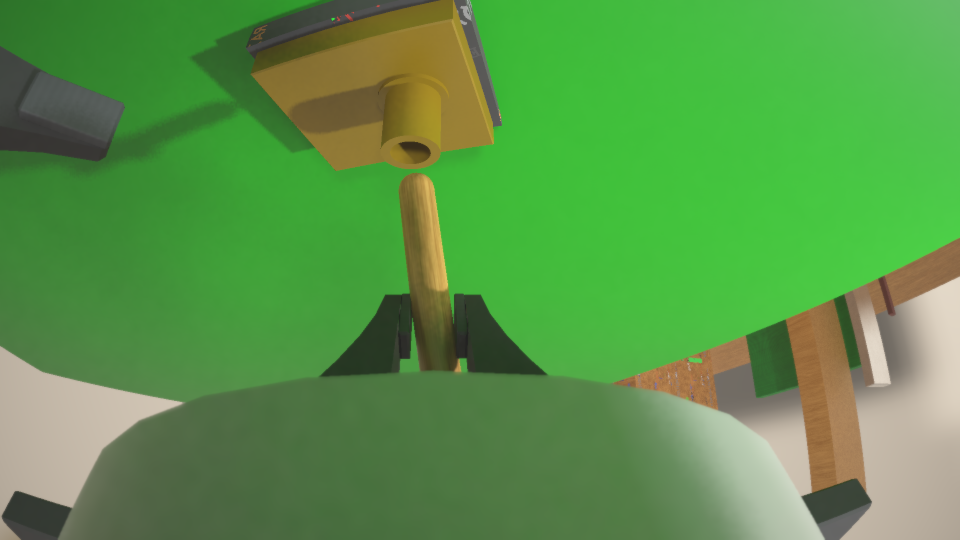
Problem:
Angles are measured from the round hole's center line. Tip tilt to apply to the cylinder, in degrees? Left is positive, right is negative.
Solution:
-7.3°
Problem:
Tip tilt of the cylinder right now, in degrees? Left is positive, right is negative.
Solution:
+7.3°
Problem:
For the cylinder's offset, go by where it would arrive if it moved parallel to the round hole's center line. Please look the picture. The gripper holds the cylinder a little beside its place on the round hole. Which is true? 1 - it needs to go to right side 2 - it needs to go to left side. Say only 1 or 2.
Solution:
2
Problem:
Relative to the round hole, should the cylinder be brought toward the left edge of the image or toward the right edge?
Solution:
It should be brought toward the left edge.
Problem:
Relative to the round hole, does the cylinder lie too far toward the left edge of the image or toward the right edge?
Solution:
It lies too far toward the right edge.
